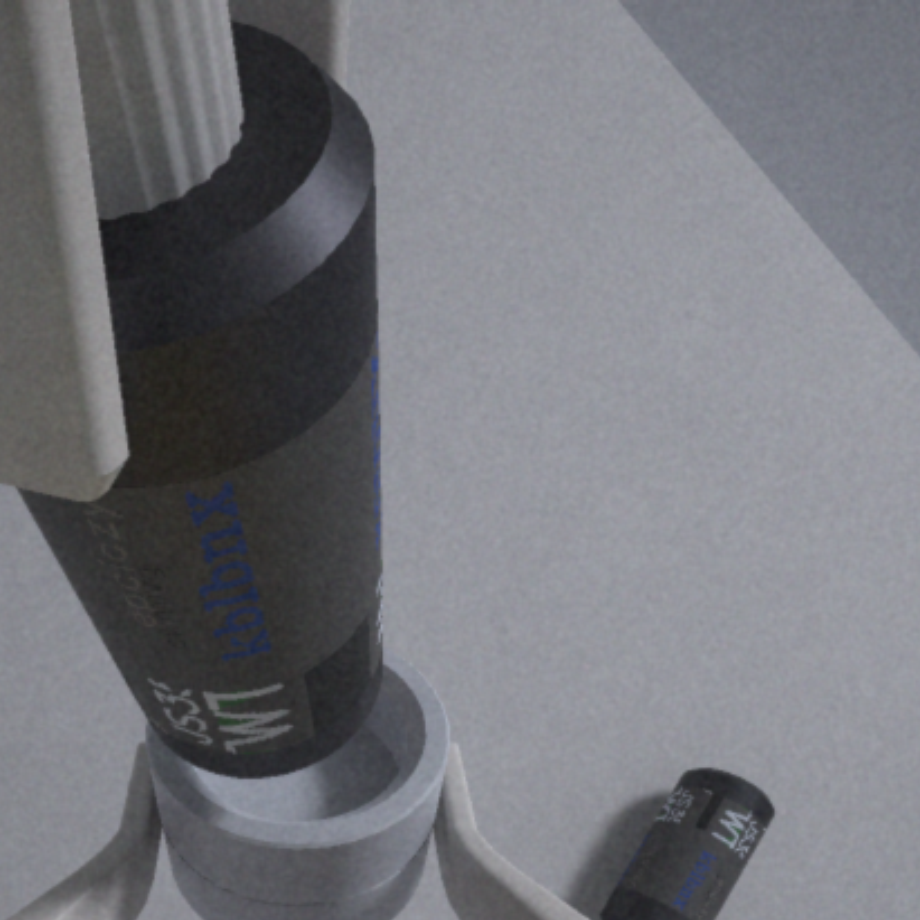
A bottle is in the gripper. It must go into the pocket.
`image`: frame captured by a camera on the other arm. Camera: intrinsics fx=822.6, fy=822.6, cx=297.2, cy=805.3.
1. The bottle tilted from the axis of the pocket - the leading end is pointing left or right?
right
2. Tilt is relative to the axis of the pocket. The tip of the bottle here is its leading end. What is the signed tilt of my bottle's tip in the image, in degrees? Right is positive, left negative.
6°
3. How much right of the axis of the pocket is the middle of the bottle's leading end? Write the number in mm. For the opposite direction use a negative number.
-4
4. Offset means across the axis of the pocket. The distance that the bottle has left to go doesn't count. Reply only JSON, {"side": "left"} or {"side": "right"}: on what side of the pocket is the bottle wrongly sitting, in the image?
{"side": "left"}
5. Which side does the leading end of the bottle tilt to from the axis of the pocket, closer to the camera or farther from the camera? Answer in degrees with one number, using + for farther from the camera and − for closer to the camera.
16
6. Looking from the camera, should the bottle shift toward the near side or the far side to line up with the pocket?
Far side
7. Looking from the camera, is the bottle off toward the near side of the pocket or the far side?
Near side
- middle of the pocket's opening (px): (297, 723)
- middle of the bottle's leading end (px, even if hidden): (262, 677)
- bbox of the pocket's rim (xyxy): [186, 650, 408, 809]
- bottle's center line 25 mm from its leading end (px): (216, 507)
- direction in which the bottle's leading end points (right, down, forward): [0.10, 0.39, 0.92]
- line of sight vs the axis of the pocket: 44°
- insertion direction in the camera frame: [0.00, 0.62, 0.78]
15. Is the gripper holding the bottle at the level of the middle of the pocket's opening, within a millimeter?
no
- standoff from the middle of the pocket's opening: 11 mm
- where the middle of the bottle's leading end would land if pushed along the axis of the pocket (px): (265, 748)
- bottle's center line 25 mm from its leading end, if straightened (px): (252, 449)
